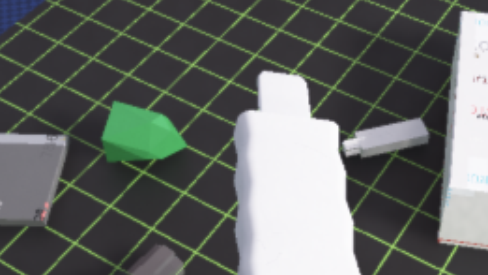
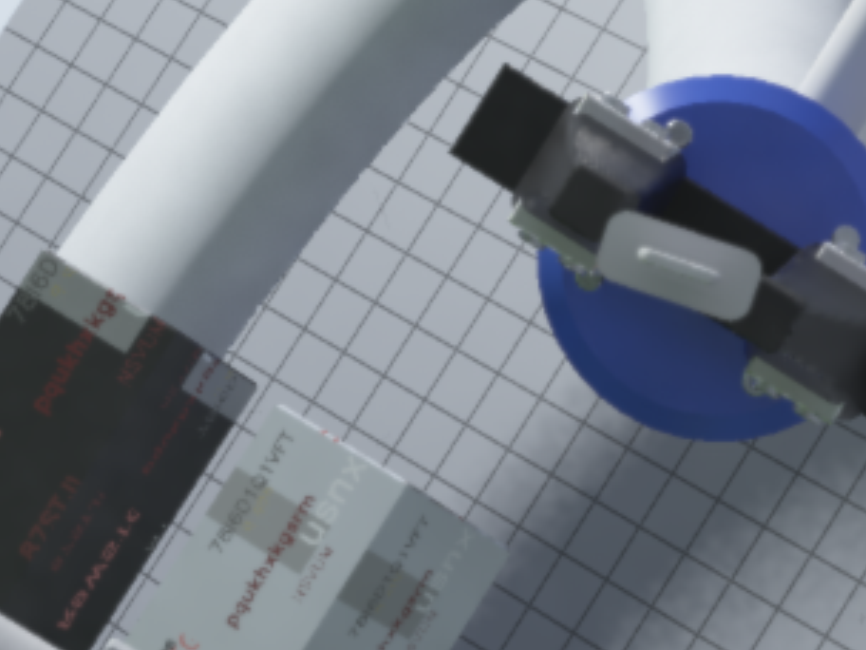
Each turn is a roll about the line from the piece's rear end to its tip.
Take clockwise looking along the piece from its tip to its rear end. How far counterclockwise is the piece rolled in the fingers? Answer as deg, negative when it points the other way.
13

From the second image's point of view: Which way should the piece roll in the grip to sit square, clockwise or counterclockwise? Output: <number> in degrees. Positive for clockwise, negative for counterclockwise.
13

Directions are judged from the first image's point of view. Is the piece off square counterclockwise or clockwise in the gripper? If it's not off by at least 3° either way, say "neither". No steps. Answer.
clockwise
